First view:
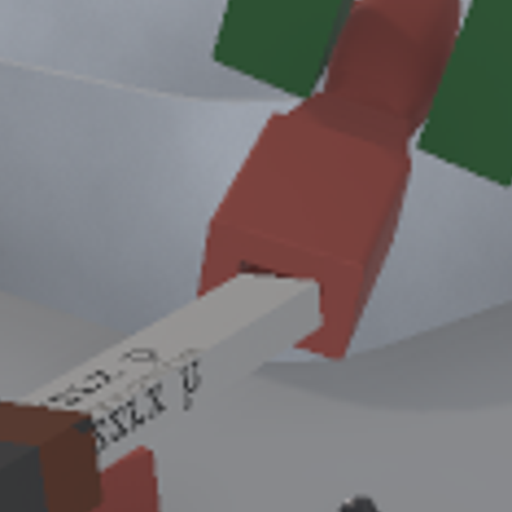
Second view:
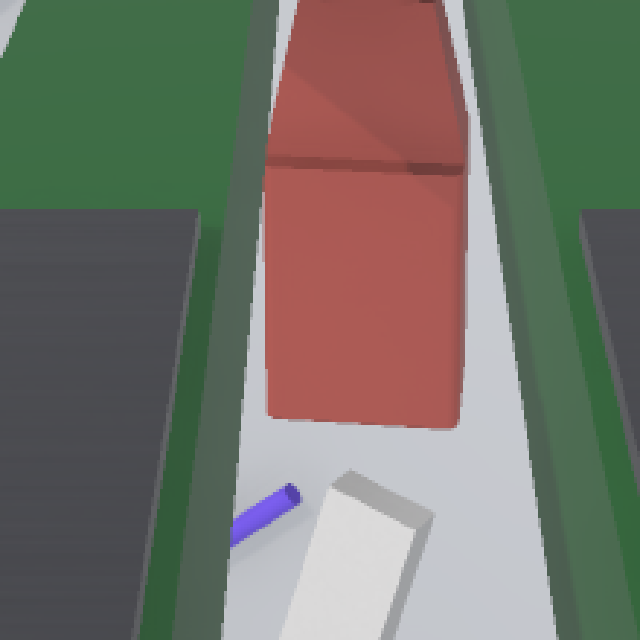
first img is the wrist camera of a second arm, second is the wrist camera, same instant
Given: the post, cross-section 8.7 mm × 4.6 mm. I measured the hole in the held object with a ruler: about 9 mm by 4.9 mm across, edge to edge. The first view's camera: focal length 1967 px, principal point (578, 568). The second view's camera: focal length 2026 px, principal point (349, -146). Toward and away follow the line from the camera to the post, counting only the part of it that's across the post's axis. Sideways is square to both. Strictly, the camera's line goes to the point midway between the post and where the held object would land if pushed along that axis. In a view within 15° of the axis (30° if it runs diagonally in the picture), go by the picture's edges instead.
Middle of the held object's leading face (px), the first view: (277, 292)
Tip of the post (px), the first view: (281, 299)
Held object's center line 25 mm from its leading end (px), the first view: (334, 177)
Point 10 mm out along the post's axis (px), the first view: (327, 271)
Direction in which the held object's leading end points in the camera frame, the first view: [-0.15, 0.63, -0.76]
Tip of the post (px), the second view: (382, 499)
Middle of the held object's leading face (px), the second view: (368, 386)
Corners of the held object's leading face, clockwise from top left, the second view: (284, 344), (466, 354), (457, 432), (264, 420)
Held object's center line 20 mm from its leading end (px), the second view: (368, 181)
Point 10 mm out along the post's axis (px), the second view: (415, 396)
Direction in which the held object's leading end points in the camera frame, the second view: [0.00, 0.96, 0.29]
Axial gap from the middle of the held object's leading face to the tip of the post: 8.0 mm
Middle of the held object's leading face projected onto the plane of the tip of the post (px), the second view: (342, 466)
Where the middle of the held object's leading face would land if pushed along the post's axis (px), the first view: (239, 315)
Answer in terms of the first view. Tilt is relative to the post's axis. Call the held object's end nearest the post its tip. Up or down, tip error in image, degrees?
Down 18.1°
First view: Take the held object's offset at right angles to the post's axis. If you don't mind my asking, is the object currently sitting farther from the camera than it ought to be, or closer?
farther
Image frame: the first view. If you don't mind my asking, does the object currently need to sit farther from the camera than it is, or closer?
closer
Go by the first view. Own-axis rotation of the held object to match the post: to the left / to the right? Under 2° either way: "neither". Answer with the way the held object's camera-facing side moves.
Left
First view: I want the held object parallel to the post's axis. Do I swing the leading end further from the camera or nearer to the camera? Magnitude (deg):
2.9° further
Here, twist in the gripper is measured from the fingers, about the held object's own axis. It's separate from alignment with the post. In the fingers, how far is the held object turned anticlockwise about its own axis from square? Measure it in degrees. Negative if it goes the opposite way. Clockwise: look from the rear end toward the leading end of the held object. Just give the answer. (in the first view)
-6.3
